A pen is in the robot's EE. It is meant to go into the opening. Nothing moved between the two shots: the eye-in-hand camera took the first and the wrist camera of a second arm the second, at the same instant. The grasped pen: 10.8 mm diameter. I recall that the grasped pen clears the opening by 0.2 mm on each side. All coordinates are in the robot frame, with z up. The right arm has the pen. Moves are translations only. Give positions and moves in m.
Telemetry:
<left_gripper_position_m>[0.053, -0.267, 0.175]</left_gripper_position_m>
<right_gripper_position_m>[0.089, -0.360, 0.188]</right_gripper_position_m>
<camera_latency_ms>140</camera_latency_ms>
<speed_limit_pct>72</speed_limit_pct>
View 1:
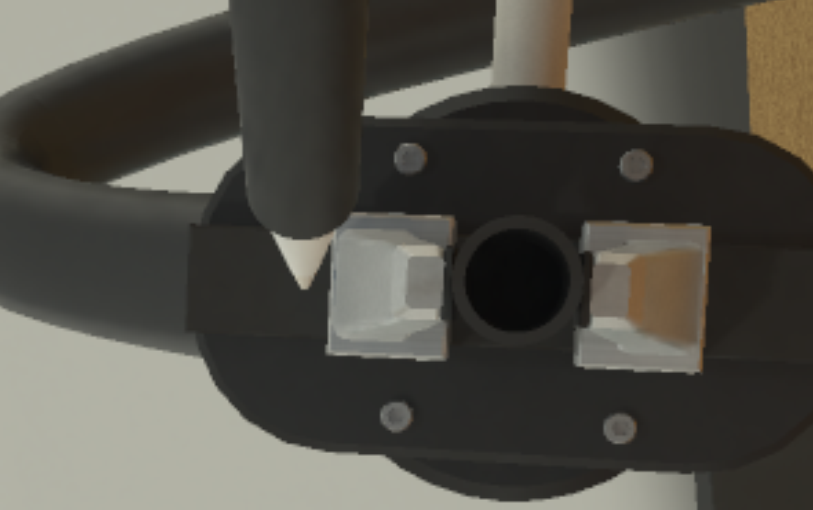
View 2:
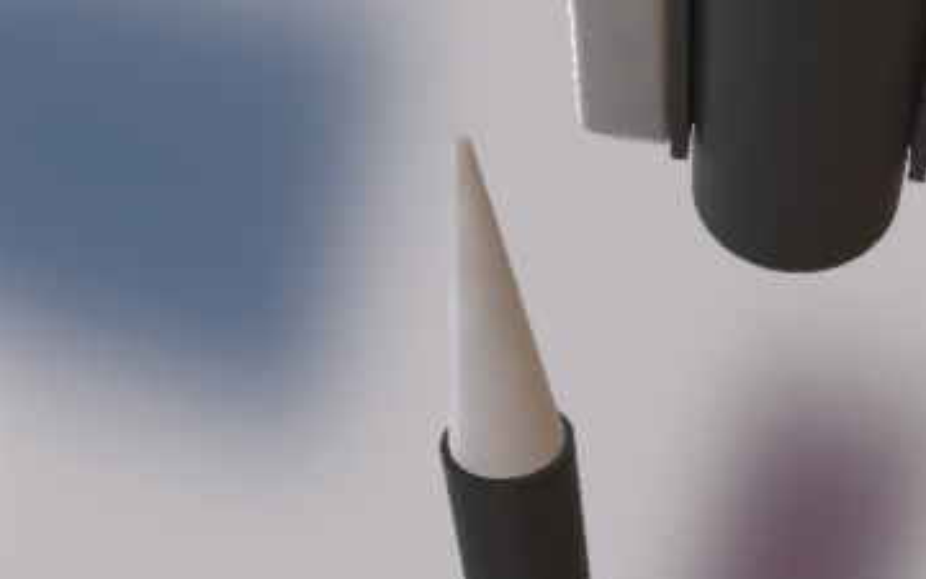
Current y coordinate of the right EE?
-0.360 m
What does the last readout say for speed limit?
72%
